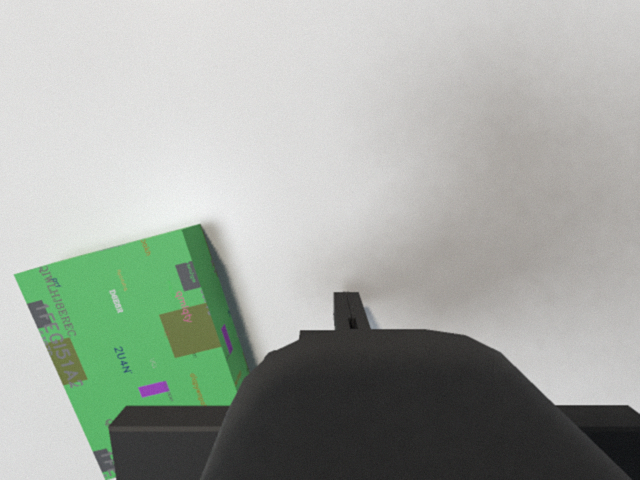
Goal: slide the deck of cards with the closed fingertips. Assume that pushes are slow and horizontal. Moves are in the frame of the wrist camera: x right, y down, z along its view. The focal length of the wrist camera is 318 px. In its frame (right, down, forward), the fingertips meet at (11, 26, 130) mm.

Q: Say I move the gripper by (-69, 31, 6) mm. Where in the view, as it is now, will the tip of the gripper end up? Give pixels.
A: (182, 373)

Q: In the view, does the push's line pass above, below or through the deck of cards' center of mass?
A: Below it

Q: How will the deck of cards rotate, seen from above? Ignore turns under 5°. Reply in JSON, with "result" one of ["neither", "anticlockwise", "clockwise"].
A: {"result": "clockwise"}
